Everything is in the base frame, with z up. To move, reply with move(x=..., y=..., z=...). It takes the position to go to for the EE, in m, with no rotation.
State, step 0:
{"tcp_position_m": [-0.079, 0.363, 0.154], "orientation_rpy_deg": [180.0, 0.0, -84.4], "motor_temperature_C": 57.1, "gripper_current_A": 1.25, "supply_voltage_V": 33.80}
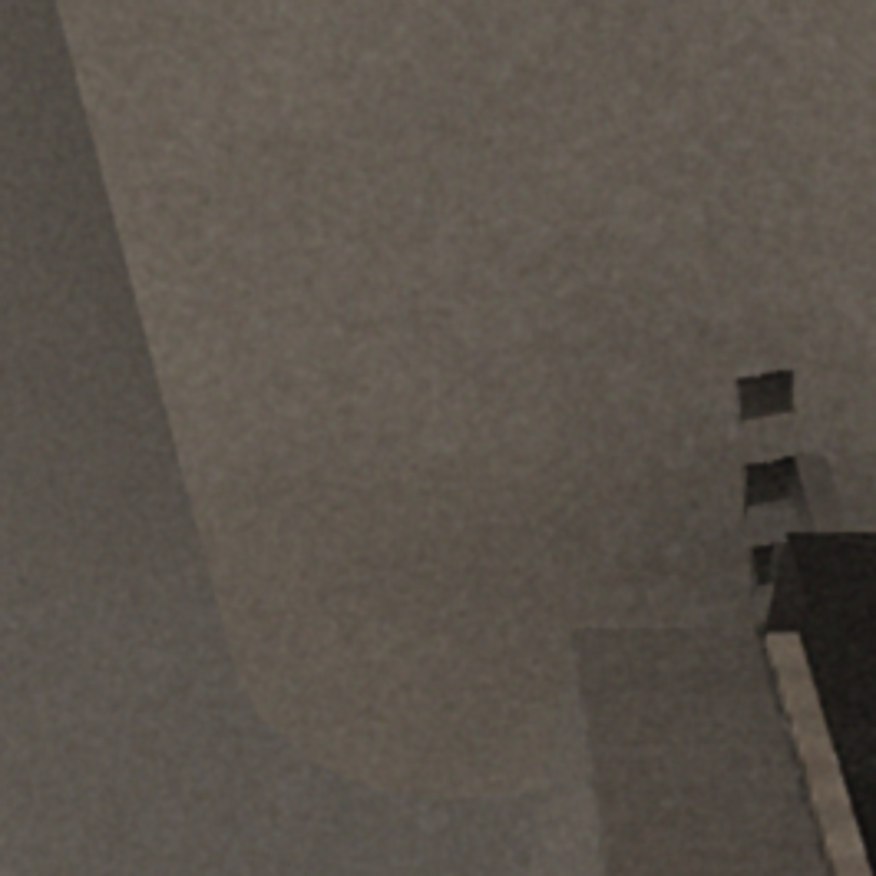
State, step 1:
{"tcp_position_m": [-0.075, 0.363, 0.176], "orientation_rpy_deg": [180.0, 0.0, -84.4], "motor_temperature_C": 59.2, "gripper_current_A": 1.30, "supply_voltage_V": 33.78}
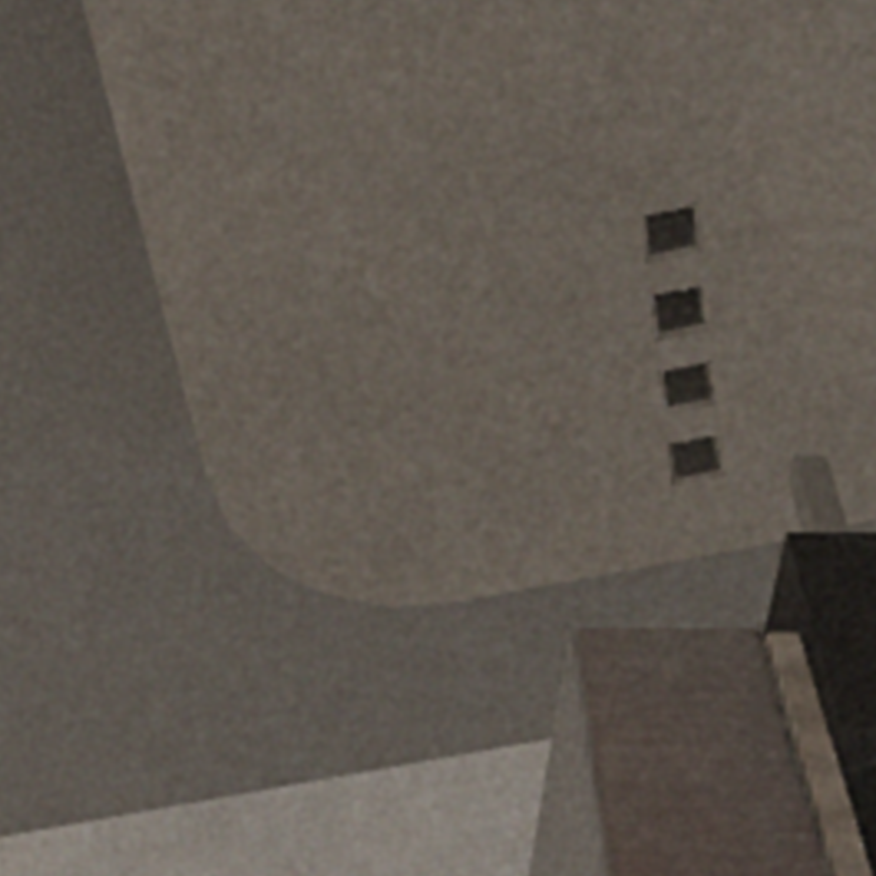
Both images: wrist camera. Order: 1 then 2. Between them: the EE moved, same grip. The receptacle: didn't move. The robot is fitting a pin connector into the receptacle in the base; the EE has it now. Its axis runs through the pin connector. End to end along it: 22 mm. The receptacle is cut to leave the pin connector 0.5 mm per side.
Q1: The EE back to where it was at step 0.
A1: move(x=-0.079, y=0.363, z=0.154)
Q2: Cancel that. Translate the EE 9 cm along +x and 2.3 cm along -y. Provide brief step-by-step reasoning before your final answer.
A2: Now at [-0.075, 0.363, 0.176]
Move by [0.090, -0.023, 0.000]
x: -0.075 + 0.090 = 0.015
y: 0.363 - 0.023 = 0.340
z: 0.176 + 0.000 = 0.176
Answer: move(x=0.015, y=0.340, z=0.176)
